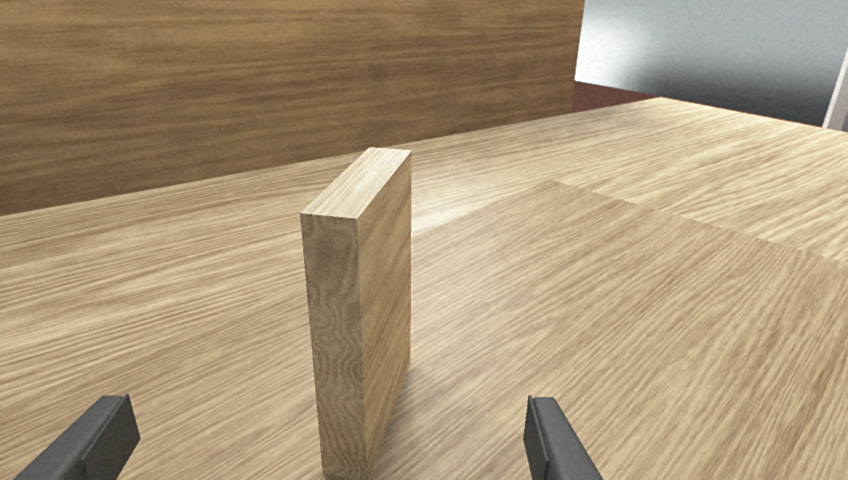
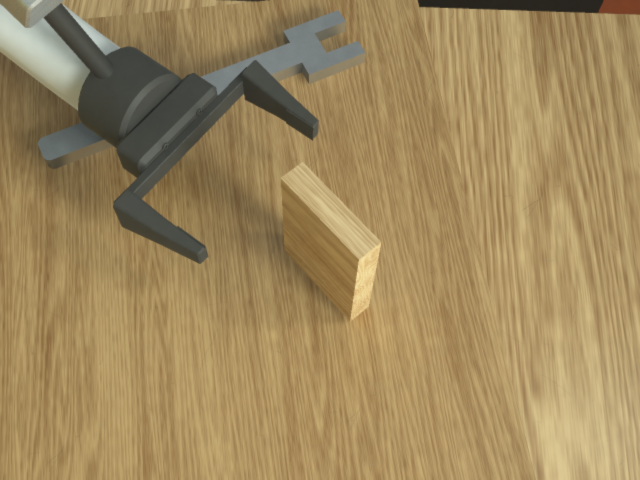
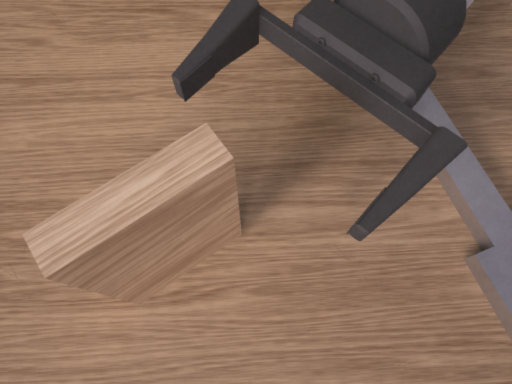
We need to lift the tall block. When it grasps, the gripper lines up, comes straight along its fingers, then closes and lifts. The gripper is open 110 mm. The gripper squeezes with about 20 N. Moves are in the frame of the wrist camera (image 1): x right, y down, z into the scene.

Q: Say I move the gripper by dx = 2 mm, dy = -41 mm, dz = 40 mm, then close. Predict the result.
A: It's held firmly, and lifts cleanly.
